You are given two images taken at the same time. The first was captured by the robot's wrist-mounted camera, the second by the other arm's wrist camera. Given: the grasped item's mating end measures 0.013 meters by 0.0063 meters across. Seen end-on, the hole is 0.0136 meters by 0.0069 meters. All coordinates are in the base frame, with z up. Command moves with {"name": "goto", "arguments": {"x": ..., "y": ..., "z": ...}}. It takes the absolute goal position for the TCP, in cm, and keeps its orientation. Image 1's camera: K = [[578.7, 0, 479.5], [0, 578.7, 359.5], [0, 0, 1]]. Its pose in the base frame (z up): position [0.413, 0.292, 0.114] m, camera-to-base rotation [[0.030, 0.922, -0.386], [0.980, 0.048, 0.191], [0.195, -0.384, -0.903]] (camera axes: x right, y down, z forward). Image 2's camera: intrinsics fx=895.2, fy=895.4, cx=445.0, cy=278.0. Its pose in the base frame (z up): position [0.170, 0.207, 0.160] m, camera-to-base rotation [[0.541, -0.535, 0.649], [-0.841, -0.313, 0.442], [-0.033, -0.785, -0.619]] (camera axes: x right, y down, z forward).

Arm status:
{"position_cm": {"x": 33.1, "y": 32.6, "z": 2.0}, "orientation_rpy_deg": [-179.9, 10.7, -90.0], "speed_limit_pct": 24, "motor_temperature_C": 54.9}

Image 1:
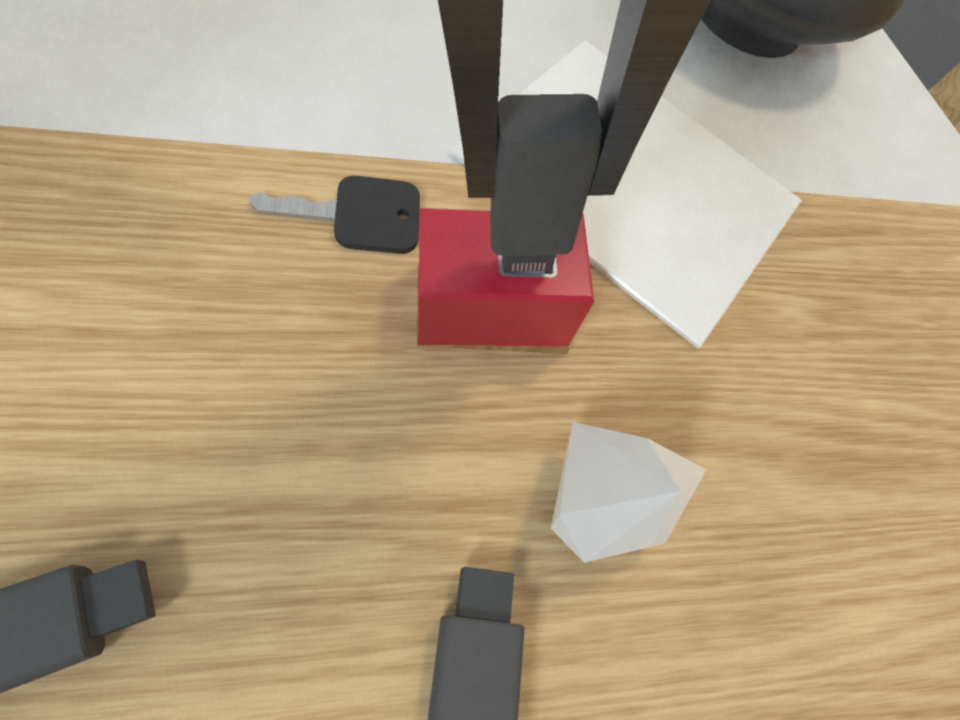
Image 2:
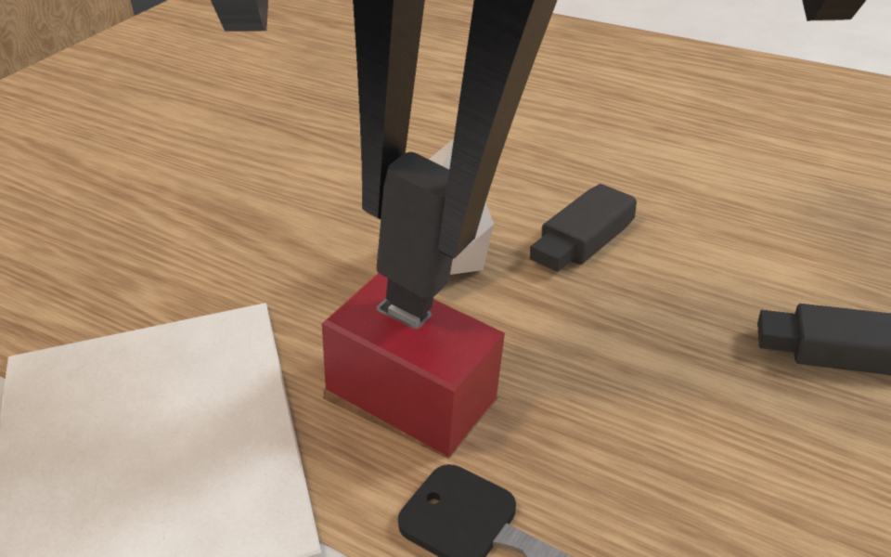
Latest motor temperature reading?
54.9 C
